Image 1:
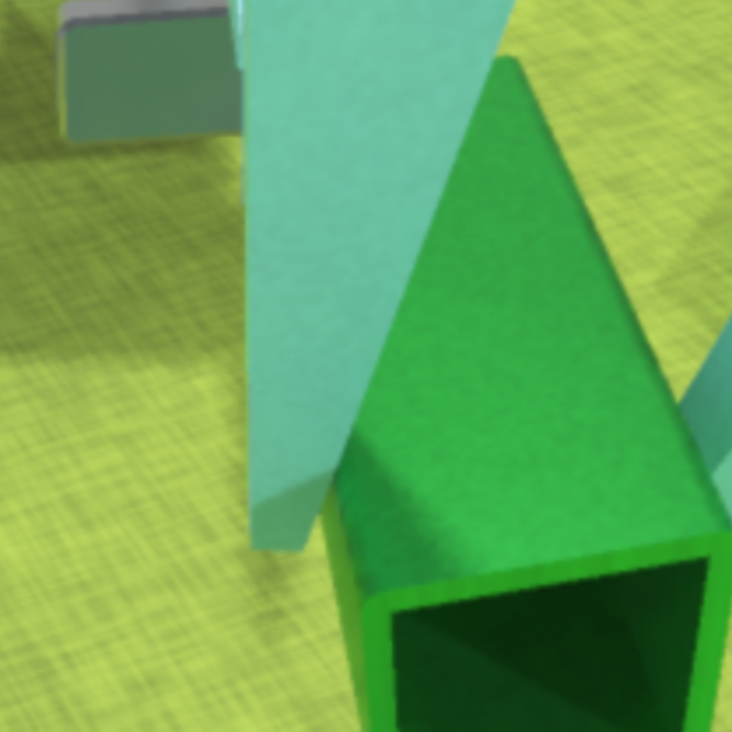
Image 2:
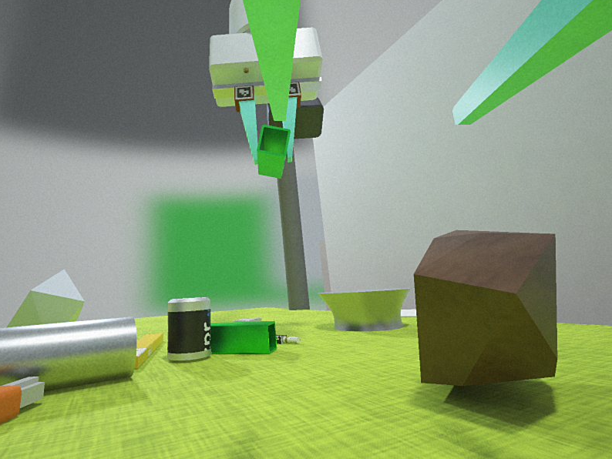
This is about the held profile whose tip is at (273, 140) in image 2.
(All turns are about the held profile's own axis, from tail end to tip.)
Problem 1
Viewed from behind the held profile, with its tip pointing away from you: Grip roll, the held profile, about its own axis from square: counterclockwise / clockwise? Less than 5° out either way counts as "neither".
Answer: Counterclockwise

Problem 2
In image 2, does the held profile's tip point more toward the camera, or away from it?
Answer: Toward

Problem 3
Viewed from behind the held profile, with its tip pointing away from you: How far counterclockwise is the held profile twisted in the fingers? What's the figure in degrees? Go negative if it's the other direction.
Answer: 15

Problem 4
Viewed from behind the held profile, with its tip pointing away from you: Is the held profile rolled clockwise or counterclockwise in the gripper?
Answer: Counterclockwise
